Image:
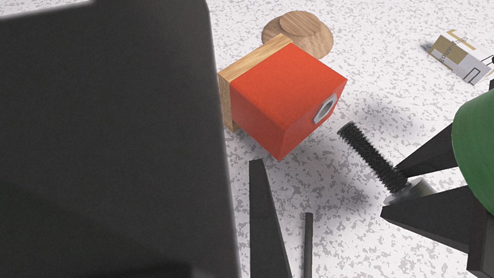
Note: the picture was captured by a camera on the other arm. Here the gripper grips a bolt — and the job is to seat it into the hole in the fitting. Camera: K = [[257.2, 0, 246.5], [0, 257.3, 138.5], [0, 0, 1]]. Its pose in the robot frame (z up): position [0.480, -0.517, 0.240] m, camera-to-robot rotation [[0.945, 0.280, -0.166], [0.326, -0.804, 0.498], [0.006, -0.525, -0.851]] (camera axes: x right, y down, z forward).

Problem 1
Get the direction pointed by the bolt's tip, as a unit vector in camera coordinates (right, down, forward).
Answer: [-0.56, -0.76, 0.32]
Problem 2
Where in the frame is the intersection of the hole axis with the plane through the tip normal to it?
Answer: [346, 124]
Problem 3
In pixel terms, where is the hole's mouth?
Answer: [325, 109]
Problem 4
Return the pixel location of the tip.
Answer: [344, 126]
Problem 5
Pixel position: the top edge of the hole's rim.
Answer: [332, 100]
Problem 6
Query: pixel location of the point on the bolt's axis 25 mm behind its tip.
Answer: [367, 152]
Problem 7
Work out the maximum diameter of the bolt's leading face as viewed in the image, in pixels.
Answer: 20
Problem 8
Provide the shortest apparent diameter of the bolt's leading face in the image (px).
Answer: 3
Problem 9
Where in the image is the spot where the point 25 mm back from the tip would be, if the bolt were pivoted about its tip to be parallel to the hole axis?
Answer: [372, 147]
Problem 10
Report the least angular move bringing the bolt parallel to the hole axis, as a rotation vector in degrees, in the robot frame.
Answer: [-3, -6, 8]
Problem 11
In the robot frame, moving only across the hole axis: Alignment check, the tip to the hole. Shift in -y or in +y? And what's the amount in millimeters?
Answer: 1 mm +y
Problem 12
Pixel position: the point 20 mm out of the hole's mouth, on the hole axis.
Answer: [346, 125]
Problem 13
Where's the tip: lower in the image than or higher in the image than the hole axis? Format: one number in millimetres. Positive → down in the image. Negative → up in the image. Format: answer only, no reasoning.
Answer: 2
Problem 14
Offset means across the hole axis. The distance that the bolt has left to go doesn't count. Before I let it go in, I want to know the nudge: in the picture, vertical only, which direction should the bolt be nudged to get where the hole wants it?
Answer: Up
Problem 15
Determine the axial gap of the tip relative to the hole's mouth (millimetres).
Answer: 19
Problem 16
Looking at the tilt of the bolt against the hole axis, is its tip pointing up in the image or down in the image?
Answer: up
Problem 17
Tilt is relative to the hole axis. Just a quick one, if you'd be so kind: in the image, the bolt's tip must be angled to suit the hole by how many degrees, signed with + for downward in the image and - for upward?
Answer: +11°
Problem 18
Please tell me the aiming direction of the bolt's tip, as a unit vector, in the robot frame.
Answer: [-0.80, 0.59, 0.13]
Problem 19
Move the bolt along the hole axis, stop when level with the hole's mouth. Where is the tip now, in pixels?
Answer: [324, 111]
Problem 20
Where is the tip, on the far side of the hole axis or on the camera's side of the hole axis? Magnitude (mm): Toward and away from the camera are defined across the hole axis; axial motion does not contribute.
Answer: Unclear from this view: somewhere between 11 mm to the camera's side and 3 mm to the far side. I'd look again from closer, or from another side.
